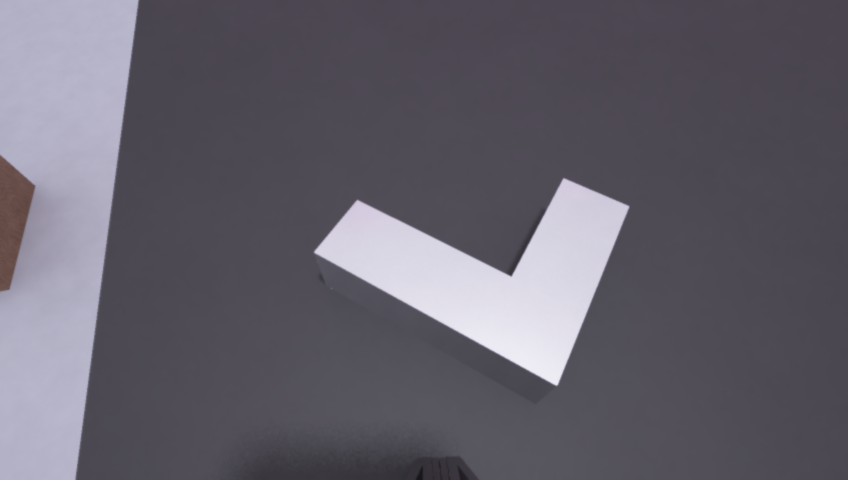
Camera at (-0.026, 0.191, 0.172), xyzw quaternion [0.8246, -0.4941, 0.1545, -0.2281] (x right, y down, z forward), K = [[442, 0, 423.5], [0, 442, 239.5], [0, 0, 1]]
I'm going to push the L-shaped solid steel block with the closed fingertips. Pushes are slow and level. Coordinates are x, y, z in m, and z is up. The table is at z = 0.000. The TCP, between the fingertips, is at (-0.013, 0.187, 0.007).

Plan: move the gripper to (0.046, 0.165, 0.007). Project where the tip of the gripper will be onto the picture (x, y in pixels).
(558, 355)

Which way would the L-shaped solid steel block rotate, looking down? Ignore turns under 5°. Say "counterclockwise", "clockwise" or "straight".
counterclockwise
